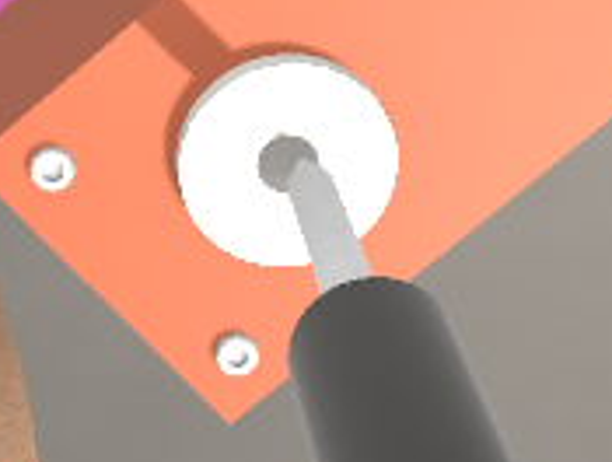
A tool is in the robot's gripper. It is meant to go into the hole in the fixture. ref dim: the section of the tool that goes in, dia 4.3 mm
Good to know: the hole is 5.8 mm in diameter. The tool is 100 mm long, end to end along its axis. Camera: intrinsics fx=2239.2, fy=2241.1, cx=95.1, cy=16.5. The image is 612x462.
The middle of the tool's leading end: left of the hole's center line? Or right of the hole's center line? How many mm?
1.3 mm right
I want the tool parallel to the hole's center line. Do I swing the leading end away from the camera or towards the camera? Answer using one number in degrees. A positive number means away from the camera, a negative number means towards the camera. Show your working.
If it were straight, the tool would be seen about 25° from end-on
It's seen about 22° from end-on
Its back end leans 25 - 22 = 3° towards the camera, so its leading end points away from the camera
=> -3
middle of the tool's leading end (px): [301, 161]
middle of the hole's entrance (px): [288, 166]
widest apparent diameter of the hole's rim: 64 px
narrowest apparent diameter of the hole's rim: 58 px
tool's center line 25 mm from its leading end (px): [342, 274]
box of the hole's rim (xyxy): [257, 137, 320, 195]
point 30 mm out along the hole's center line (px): [342, 318]
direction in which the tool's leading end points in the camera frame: [-0.04, -0.30, 0.95]
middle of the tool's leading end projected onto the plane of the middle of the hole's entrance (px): [298, 152]
